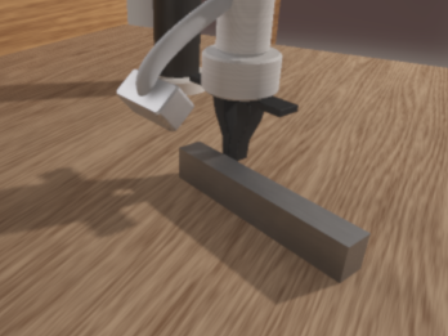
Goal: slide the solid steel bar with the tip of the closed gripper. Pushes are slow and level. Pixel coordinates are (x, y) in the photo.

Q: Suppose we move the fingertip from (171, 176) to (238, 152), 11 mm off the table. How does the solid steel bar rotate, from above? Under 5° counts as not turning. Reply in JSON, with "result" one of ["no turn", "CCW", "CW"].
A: {"result": "CW"}
